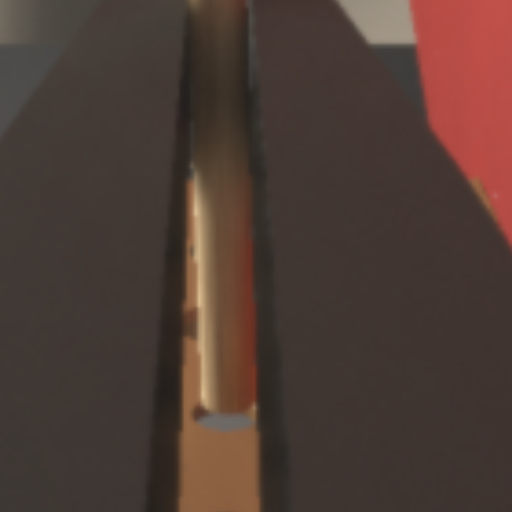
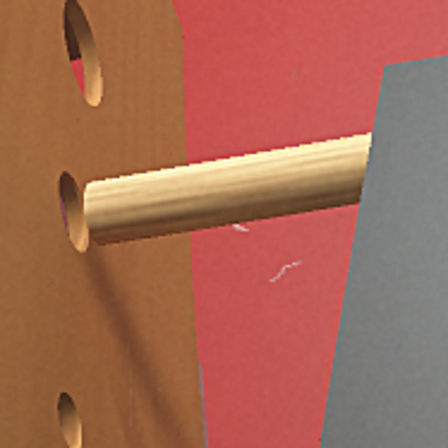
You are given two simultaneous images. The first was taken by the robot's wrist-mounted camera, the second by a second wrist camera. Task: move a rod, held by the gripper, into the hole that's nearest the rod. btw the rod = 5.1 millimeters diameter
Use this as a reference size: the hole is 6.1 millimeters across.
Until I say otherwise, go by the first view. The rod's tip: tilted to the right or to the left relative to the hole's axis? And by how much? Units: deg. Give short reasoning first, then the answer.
Tip at (229, 399)
30 mm back along its center line: (220, 115)
If it were straight, that would be at (229, 101)
The difference has a component of 9.1 px to the left
At about 11.51 px/mm, that's 9.1 / 11.51 = 0.8 mm
Its rear end leans asin(0.8 / 30) = 2° that way, so its tip points to the right
=> Right, 2 degrees

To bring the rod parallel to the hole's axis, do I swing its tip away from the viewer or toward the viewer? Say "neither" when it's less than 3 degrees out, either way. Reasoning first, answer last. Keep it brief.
Tip at (229, 399)
30 mm back along its center line: (220, 115)
If it were straight, that would be at (229, 101)
The difference has a component of 12.0 px toward the viewer
At about 3.64 px/mm, that's 12.0 / 3.64 = 3.3 mm
Its rear end leans asin(3.3 / 30) = 6° that way, so its tip points away from the viewer
=> Toward

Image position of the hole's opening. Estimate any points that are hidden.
(226, 413)

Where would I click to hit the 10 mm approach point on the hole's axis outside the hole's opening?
(226, 321)

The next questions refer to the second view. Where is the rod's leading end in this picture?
(96, 214)

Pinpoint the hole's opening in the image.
(73, 211)

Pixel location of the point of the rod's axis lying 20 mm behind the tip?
(336, 173)

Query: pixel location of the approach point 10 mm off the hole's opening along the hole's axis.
(189, 184)

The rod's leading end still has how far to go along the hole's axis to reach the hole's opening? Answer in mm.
1.9 mm

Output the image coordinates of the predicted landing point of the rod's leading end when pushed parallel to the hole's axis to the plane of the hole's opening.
(74, 219)

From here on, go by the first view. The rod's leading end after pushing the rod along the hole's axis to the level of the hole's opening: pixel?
(228, 416)

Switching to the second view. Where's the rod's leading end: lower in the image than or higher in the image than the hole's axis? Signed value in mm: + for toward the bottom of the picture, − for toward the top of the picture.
+0.6

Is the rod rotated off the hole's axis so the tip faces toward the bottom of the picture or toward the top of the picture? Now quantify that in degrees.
Up, 3 degrees

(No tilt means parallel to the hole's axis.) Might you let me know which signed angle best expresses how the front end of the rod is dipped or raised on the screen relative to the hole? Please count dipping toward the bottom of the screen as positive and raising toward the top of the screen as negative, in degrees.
-3°
